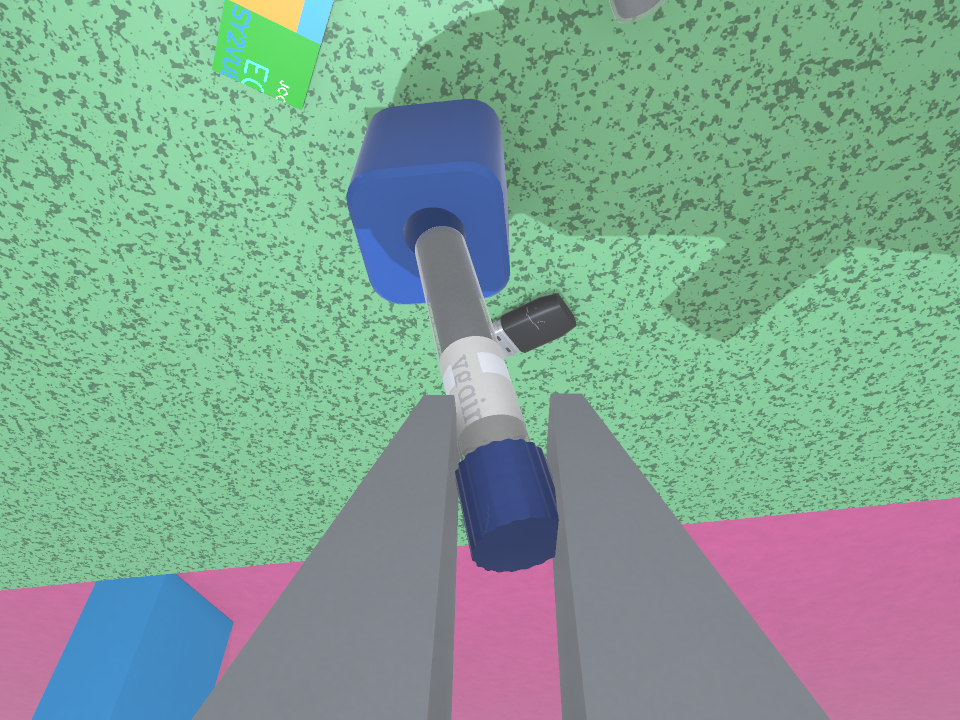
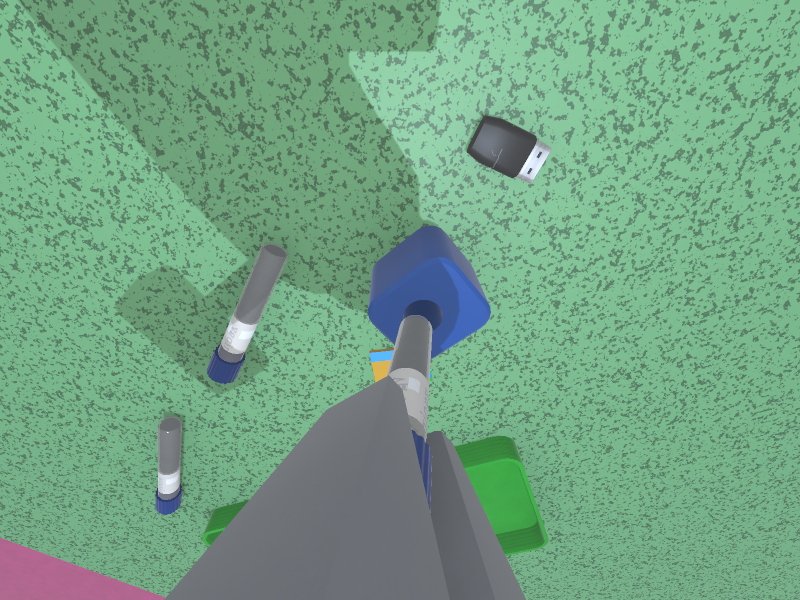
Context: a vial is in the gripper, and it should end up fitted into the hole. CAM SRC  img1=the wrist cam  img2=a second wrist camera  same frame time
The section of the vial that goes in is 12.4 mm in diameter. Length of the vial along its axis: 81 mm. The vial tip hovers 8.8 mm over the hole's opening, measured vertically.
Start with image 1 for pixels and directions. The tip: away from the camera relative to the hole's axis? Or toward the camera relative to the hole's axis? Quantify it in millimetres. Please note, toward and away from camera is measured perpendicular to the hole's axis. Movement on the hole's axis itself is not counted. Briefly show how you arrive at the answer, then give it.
Image 1: tip at (439, 246), hole at (434, 234)
Image 2: tip at (415, 329), hole at (422, 317)
Let g be the gap along the axis, d the offset away from image 1's camera, and s the offset to the right in image 1
s ≈ 1.6 mm
In image 1 it looks 2.5 mm out along the axis: 0.56 g + 0.83 d - 0.01 s = 2.5
In image 2 it looks 4.1 mm out along the axis: 0.54 g - 0.24 d - 0.8 s = 4.1
Solving: g = 8.7 mm, d = -2.8 mm
So: Toward, 2.8 mm
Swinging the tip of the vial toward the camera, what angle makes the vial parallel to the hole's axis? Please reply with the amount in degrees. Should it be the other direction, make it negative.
2
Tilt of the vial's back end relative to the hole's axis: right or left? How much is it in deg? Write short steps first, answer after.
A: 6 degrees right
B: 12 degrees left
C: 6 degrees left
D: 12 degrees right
Tip at (439, 246)
50 mm back along its center line: (481, 397)
If it were straight, that would be at (423, 403)
The difference has a component of 56.4 px right
At about 5.42 px/mm, that's 56.4 / 5.42 = 10.4 mm
Its back end leans asin(10.4 / 50) = 12° that way, so its tip points left
So: D
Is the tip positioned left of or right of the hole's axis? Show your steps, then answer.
Tip at (439, 246), hole at (434, 234)
Gap along the axis ≈ 8.8 mm
Pushed straight in, it lands at (442, 226)
Its miss has a component of 6.4 px right
Scale that way ≈ 3.99 px/mm
Offset = 6.4 / 3.99 = 1.6 mm
So: Right
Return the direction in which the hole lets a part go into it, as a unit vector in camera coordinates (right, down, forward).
[0.02, -0.71, 0.71]
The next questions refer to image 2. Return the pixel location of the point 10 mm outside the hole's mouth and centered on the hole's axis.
(424, 331)
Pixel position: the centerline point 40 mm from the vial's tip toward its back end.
(406, 387)
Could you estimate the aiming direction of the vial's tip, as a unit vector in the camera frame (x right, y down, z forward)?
[0.12, -0.33, 0.93]
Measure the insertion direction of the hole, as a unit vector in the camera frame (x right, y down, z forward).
[0.00, -0.49, 0.87]
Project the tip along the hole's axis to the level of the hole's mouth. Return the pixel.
(414, 316)
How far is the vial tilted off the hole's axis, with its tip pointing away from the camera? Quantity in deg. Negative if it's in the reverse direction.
11
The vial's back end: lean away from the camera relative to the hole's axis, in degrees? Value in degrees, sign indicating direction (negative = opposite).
-11
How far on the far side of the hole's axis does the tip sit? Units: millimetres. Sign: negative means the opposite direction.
-0.7
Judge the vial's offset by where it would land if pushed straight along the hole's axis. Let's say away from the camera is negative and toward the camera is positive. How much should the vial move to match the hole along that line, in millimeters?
-0.7 mm
